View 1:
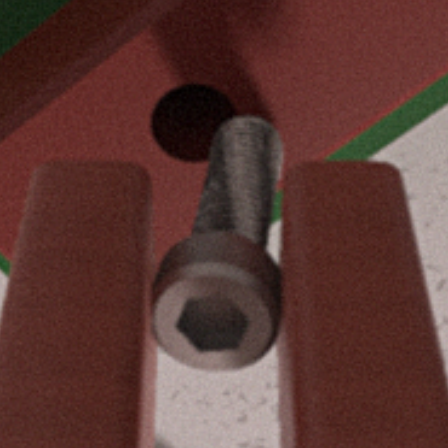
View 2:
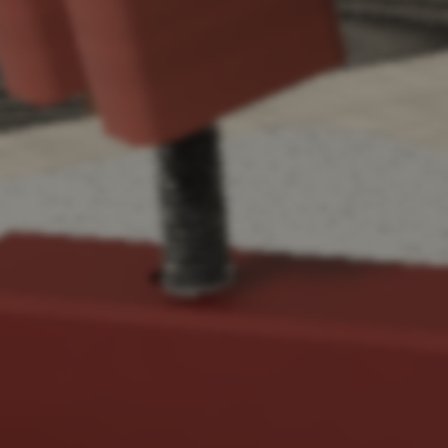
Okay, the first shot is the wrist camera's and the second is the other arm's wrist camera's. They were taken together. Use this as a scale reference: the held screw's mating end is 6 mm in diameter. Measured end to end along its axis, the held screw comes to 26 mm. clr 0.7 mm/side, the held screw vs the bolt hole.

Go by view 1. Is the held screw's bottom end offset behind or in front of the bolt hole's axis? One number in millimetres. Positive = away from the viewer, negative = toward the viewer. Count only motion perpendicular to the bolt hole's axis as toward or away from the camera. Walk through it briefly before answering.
View 1: tip at (248, 146), bolt hole at (194, 124)
View 2: tip at (199, 287), bolt hole at (194, 276)
Let g be the gap along the axis, d the offset away from view 1's camera, and s the offset to the right in view 1
s ≈ 4.5 mm
In view 1 it looks 1.7 mm out along the axis: 0.45 g + 0.89 d - 0.04 s = 1.7
In view 2 it looks -0.9 mm out along the axis: 0.96 g - 0.13 d - 0.25 s = -0.9
Solving: g = 0.5 mm, d = 1.9 mm
=> 1.9
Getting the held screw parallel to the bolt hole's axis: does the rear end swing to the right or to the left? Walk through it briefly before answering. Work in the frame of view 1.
Tip at (248, 146)
20 mm back along its center line: (222, 274)
If it were straight, that would be at (254, 275)
The difference has a component of 31.6 px to the left
At about 13.83 px/mm, that's 31.6 / 13.83 = 2.3 mm
Its rear end leans asin(2.3 / 20) = 7° that way, so its tip points to the right
=> right
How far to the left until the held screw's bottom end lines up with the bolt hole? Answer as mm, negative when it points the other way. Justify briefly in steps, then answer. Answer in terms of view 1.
Tip at (248, 146), bolt hole at (194, 124)
Gap along the axis ≈ 0.5 mm
Pushed straight in, it lands at (248, 143)
Its miss has a component of 53.8 px to the right
Scale that way ≈ 11.87 px/mm
Offset = 53.8 / 11.87 = 4.5 mm
=> 4.5
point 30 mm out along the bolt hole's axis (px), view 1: (188, 330)
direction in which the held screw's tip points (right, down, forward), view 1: [0.11, -0.56, 0.82]
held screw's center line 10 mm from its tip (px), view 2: (189, 165)
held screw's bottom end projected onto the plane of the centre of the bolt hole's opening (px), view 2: (200, 292)
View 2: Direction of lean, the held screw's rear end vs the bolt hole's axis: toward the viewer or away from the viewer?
away
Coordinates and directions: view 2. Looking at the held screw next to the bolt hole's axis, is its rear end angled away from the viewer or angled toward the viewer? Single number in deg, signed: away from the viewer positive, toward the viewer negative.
6
